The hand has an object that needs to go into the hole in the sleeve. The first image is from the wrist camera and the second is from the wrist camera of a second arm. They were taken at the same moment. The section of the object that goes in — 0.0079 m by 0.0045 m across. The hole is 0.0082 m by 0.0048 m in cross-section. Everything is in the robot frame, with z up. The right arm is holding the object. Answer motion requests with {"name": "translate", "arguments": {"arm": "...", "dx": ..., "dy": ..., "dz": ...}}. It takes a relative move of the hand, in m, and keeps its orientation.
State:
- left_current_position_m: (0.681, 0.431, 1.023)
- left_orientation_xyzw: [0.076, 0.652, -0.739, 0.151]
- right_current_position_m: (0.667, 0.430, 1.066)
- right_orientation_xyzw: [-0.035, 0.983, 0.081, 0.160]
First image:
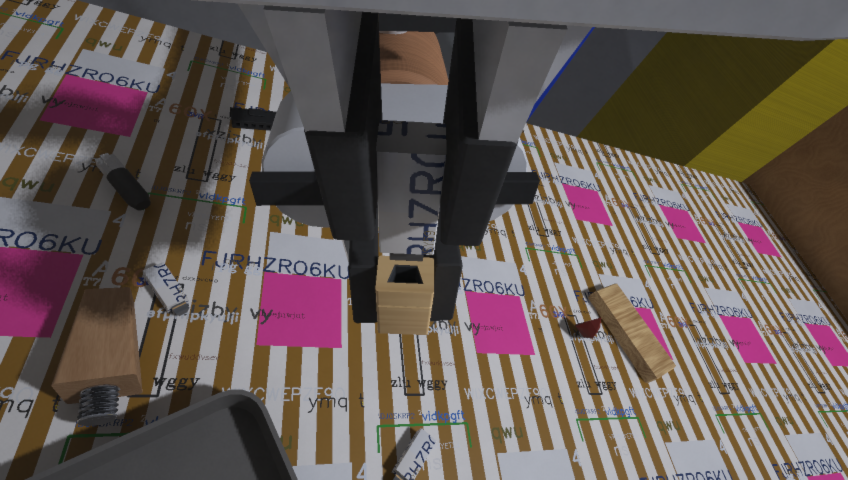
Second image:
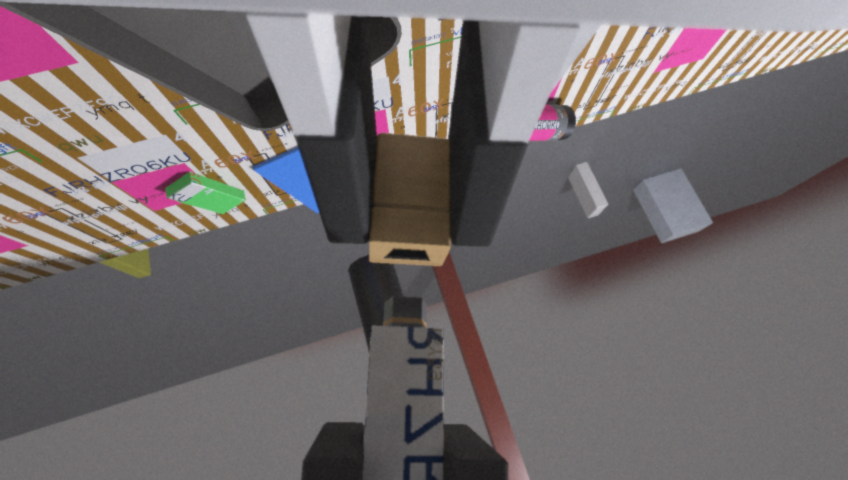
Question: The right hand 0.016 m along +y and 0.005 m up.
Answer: {"name": "translate", "arguments": {"arm": "right", "dx": 0.000, "dy": 0.016, "dz": 0.005}}
